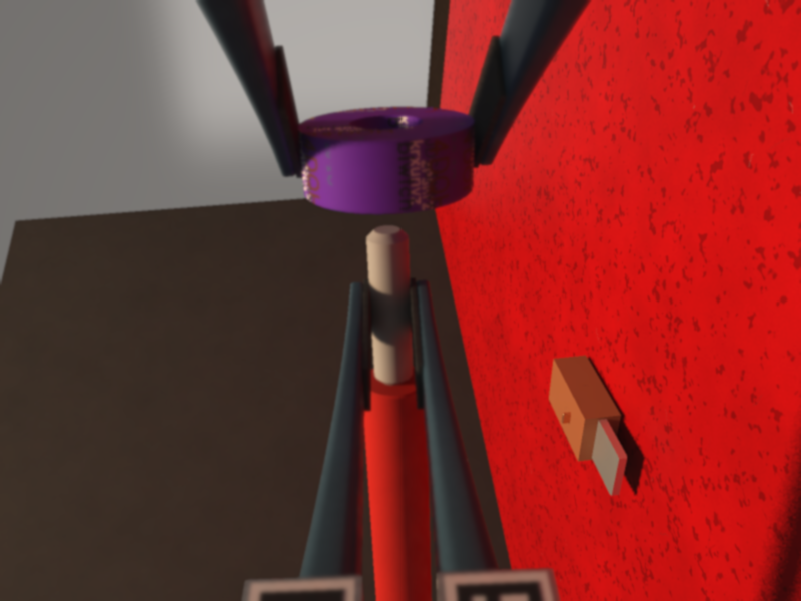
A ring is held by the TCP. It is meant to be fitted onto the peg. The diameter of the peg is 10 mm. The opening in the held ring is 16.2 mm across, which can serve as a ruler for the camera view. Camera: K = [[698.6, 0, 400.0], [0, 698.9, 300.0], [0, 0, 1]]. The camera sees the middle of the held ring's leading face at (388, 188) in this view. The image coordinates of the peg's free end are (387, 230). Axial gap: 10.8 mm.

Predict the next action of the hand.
It's lined up and straight, so push it straight on.
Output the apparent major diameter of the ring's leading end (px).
168 px
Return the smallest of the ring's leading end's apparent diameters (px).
47 px
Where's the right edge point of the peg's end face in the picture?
(400, 229)
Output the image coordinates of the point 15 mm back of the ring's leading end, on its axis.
(386, 122)
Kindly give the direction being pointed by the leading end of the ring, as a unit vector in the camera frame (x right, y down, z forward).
[0.03, 0.90, 0.43]
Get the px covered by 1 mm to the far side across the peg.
1.4
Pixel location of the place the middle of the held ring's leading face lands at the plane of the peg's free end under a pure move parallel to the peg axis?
(390, 232)
